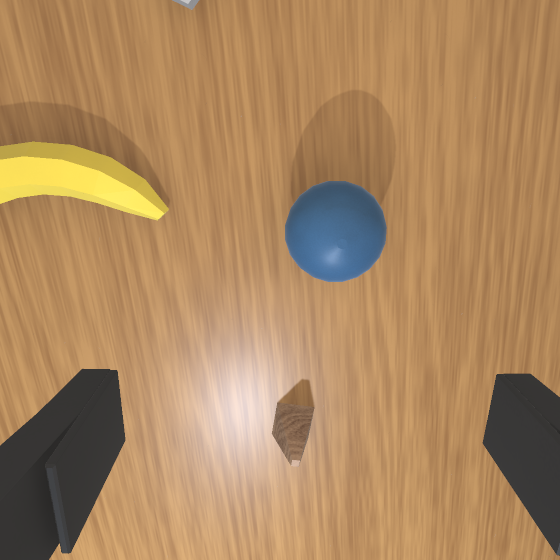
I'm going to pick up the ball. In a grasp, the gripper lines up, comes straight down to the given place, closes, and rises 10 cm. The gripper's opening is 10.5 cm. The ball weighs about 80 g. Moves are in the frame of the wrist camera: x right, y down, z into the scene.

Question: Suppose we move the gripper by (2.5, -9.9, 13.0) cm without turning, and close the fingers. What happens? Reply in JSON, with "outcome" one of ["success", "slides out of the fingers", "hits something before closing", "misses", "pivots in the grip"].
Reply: {"outcome": "slides out of the fingers"}

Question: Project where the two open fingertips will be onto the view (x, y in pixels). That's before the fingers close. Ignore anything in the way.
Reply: (245, 170) and (425, 173)

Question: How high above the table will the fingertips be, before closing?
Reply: 4.3 cm

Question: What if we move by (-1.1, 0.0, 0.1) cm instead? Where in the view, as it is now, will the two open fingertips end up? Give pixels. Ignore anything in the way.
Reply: (84, 404) and (448, 408)

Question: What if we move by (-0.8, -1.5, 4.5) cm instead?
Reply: (144, 332) and (414, 335)

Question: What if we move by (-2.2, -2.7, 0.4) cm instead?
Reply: (53, 310) and (409, 315)

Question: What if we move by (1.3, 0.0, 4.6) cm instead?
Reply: (197, 371) and (465, 374)

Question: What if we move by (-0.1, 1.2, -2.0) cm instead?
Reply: (89, 481) and (525, 484)

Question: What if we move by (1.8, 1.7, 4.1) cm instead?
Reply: (210, 418) and (485, 421)

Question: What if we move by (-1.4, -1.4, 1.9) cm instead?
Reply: (99, 346) and (417, 350)

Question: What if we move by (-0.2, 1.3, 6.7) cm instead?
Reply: (173, 390) and (412, 392)
